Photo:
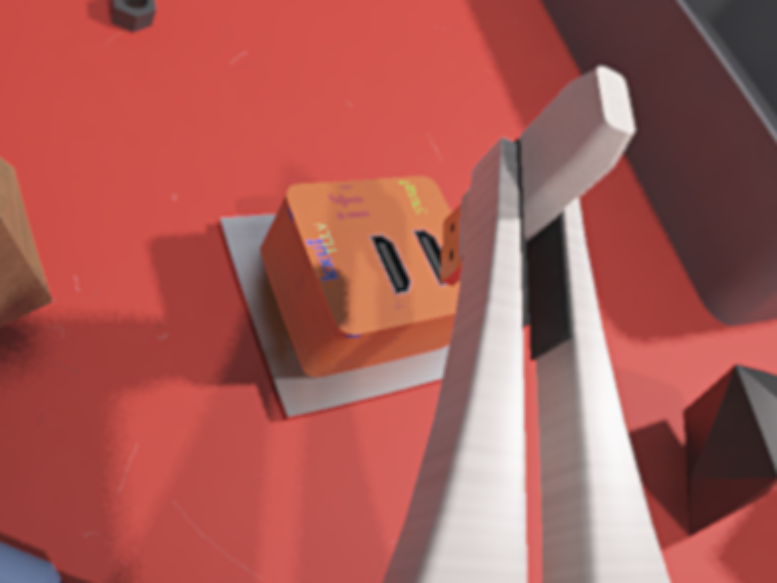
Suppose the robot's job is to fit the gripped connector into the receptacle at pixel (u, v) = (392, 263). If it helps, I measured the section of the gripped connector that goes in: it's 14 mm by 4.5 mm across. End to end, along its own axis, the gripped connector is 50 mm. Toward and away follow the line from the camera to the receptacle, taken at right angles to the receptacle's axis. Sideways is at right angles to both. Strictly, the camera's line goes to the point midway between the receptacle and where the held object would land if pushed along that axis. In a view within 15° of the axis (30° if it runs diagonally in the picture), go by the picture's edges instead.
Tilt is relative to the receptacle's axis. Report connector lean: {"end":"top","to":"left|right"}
{"end":"top","to":"right"}
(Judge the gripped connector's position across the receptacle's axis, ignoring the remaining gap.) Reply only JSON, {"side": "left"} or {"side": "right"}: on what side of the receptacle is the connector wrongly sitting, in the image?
{"side": "right"}
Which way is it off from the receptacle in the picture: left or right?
Right
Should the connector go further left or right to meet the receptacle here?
left
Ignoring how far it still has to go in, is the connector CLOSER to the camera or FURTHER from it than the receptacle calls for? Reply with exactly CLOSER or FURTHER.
CLOSER
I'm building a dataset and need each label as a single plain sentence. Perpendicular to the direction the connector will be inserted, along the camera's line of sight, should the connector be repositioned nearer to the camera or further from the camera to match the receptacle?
It should be repositioned further from the camera.
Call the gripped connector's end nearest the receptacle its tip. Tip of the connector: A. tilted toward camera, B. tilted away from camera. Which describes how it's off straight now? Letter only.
B
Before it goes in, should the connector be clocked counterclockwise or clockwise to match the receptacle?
counterclockwise
